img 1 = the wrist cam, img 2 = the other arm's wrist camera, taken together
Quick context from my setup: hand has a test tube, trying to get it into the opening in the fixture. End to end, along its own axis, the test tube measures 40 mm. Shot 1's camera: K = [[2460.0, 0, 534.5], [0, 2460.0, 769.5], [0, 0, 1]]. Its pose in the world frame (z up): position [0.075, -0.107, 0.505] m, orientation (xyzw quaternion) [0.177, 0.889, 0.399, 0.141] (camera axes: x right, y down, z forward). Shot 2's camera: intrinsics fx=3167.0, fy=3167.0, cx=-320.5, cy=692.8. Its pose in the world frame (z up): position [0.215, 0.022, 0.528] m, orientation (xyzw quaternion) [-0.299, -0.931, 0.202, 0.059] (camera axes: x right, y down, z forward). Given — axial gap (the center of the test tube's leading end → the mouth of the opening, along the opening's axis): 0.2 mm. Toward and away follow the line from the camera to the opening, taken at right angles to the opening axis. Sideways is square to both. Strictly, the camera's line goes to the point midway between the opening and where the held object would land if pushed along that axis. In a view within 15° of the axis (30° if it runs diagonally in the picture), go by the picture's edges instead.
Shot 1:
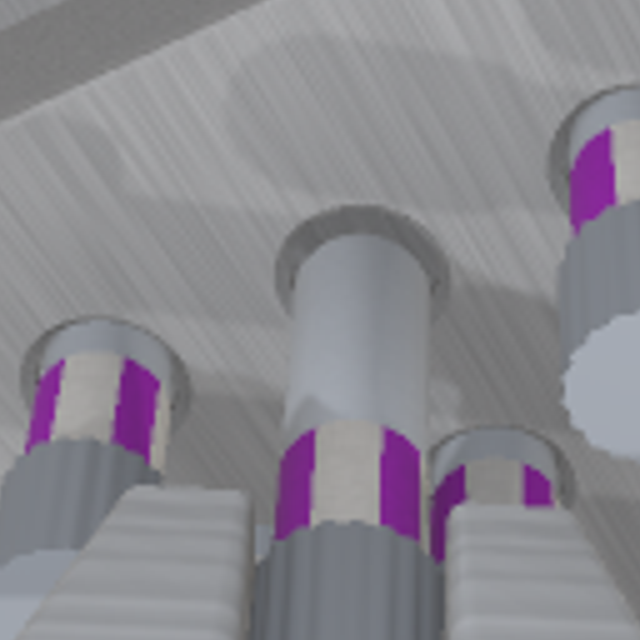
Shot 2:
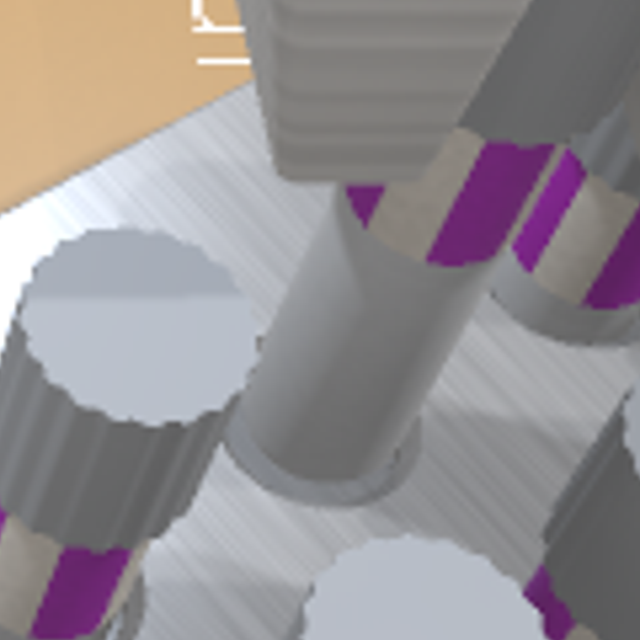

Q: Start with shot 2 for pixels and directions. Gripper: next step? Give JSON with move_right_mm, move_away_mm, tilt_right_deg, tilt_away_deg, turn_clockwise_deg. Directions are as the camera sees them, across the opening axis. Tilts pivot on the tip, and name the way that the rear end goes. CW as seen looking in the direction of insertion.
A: {"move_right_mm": -0.1, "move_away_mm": 0.2, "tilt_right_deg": 0, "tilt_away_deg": 0, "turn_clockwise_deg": 0}
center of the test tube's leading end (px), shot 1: (362, 285)
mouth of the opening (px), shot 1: (363, 280)
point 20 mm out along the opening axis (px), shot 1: (354, 478)
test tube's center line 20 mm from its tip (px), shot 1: (353, 483)
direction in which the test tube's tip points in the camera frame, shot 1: [-0.02, -0.72, 0.69]
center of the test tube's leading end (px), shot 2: (318, 420)
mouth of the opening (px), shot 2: (316, 418)
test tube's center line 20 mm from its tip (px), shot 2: (437, 185)
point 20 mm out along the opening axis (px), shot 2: (435, 182)
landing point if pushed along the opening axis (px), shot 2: (317, 422)
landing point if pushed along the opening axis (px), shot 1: (362, 283)
